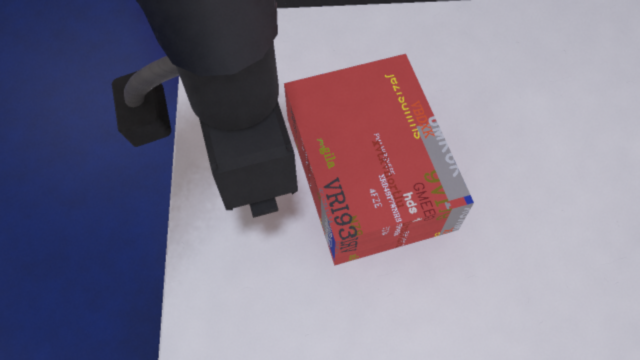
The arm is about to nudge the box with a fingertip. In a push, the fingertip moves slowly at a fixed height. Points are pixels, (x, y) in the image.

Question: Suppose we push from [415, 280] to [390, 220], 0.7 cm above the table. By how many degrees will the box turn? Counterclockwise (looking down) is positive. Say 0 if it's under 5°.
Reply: 0
